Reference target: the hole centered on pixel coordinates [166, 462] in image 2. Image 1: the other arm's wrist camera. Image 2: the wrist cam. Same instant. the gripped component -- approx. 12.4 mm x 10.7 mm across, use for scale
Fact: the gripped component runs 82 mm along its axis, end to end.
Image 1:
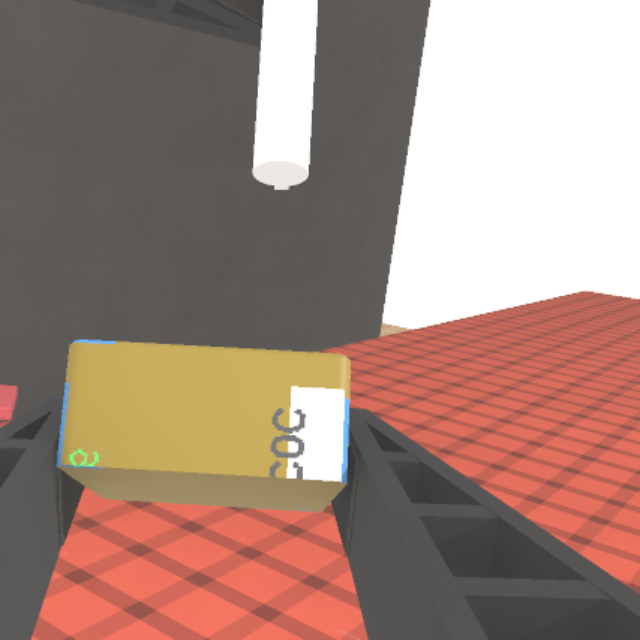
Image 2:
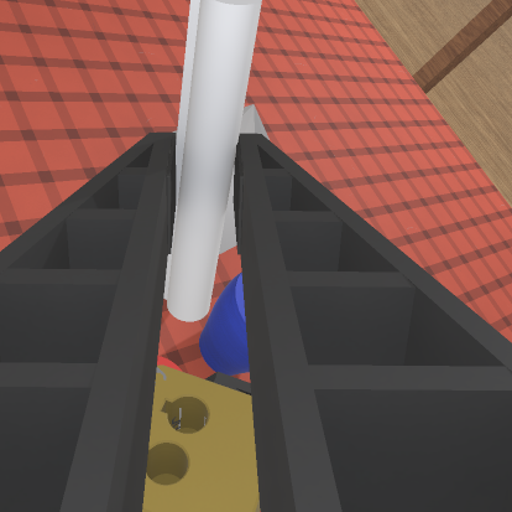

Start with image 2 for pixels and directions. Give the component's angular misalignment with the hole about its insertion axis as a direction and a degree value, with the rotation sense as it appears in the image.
clockwise 4 deg
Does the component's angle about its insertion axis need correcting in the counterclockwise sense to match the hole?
Yes.
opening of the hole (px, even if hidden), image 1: [175, 387]
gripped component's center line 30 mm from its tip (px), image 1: [289, 29]
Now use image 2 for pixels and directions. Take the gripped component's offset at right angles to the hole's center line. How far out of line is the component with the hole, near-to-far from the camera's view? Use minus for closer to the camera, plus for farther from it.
+16 mm
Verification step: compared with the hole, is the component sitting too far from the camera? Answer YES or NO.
YES
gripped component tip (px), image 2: [188, 304]
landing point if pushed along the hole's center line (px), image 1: [268, 395]
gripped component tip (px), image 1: [280, 173]
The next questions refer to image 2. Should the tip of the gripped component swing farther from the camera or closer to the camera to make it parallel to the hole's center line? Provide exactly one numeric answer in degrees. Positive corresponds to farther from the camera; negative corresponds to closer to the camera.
-1
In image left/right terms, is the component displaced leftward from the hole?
No
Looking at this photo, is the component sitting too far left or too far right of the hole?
It's sitting too far right.
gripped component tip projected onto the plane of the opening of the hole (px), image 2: [184, 408]
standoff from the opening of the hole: 44 mm
